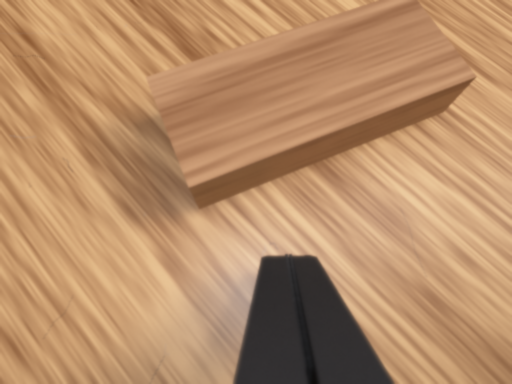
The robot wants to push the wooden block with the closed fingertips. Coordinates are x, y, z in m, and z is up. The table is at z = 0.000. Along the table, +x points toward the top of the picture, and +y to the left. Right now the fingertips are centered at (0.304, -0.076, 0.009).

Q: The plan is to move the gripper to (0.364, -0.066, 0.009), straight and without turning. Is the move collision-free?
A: No
